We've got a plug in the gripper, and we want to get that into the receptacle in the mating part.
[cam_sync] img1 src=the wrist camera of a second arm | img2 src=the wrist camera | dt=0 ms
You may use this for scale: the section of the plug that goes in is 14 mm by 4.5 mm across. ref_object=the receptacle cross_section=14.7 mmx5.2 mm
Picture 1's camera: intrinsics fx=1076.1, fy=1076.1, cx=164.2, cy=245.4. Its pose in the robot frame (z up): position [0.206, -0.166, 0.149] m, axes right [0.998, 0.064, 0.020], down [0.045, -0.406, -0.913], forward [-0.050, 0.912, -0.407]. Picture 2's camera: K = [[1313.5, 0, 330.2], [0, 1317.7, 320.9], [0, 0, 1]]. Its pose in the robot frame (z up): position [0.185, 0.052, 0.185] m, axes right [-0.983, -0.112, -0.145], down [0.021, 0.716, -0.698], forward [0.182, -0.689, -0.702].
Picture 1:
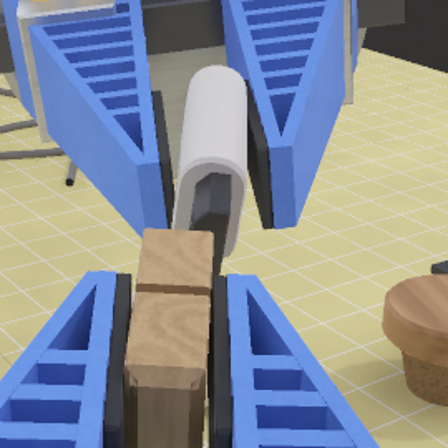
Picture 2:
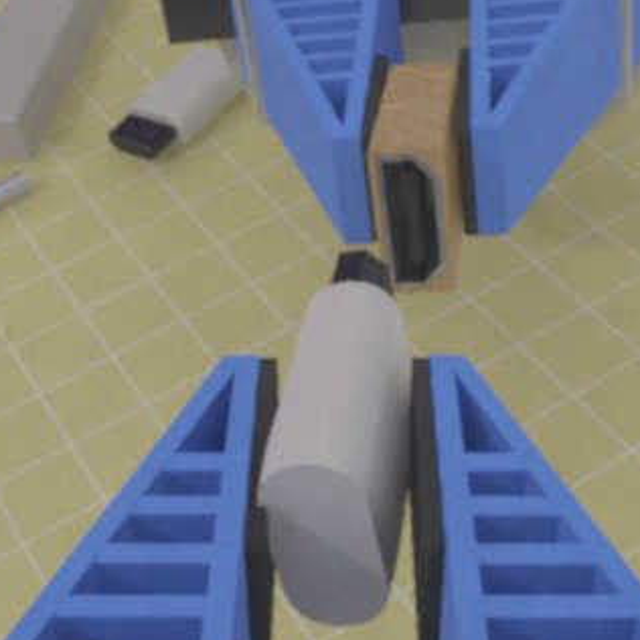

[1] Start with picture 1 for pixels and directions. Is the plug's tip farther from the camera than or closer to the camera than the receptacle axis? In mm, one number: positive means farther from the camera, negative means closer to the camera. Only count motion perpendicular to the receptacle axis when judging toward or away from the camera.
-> 3.2

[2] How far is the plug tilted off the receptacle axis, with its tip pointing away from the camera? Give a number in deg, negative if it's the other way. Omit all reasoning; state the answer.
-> 1

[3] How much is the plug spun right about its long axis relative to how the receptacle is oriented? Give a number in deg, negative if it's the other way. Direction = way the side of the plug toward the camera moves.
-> 5

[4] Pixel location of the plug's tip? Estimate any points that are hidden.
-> (205, 255)

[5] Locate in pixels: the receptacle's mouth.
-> (176, 290)

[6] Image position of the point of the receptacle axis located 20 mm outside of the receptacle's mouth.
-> (185, 195)

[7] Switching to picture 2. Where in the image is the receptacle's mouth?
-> (412, 223)

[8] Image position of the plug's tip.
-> (375, 308)

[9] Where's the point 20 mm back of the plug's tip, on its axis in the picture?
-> (349, 428)

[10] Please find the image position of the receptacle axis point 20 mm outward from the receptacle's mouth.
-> (393, 327)

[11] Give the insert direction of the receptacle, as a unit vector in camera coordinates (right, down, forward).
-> [0.14, -0.55, 0.82]

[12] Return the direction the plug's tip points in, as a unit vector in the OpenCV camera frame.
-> [0.14, -0.54, 0.83]

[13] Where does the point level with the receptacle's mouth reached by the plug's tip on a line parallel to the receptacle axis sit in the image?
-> (387, 250)

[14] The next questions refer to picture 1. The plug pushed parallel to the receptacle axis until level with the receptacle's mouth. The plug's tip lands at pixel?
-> (202, 313)

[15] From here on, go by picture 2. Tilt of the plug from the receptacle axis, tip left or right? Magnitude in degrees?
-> 0°
